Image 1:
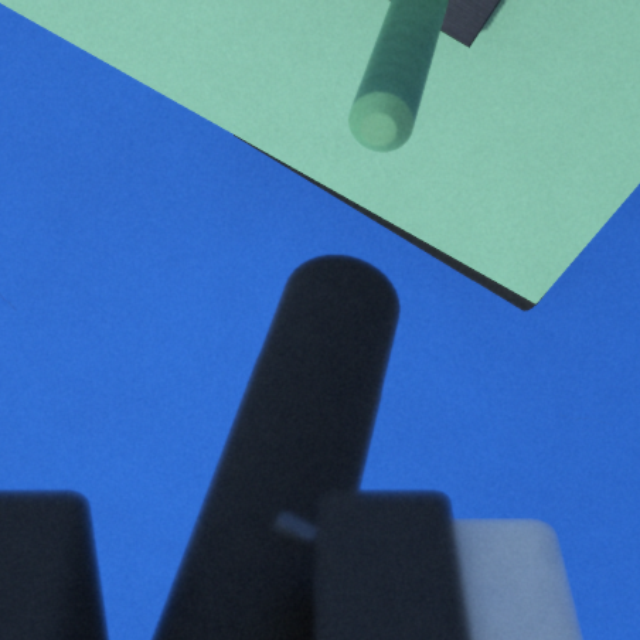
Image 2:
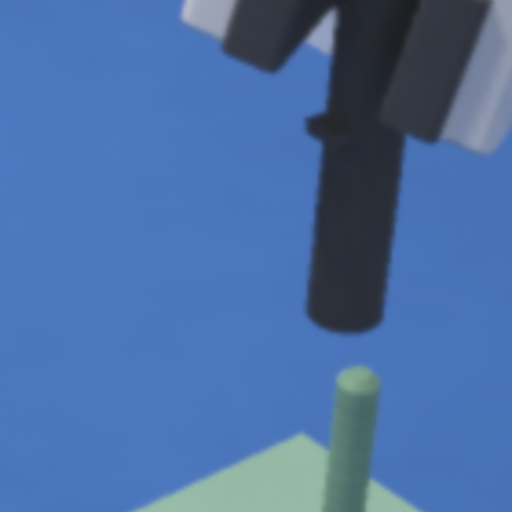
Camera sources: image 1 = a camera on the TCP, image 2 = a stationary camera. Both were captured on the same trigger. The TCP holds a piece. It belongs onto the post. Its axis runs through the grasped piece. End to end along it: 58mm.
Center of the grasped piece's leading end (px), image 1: [341, 302]
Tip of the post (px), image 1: [378, 129]
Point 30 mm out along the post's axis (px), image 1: [312, 333]
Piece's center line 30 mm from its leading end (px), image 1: [260, 570]
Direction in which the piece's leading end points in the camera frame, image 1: [0.21, -0.62, 0.76]
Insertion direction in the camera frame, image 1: [0.21, -0.62, 0.76]
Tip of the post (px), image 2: [359, 373]
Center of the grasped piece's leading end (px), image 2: [344, 314]
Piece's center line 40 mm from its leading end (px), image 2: [377, 24]
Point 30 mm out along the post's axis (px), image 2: [383, 171]
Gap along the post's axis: 13.8 mm
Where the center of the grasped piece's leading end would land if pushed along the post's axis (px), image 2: [333, 406]
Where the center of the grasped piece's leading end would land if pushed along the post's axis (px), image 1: [367, 216]
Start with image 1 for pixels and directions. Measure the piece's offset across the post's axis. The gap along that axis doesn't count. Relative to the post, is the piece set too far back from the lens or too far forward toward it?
Too far back from the lens, 8.8 mm.
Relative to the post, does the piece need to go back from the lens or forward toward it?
Forward toward the lens, 8.8 mm.
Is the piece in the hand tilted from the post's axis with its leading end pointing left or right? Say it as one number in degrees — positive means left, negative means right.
0
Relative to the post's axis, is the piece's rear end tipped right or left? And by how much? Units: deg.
0°
